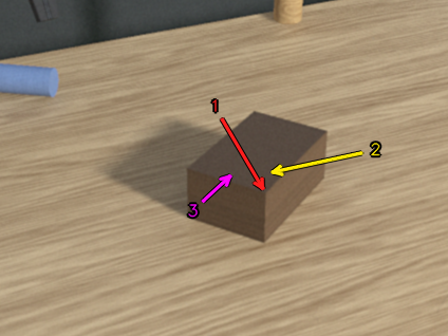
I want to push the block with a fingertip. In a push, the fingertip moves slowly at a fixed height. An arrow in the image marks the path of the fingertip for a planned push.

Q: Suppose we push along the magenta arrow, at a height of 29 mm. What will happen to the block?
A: It slides along with almost no turn.
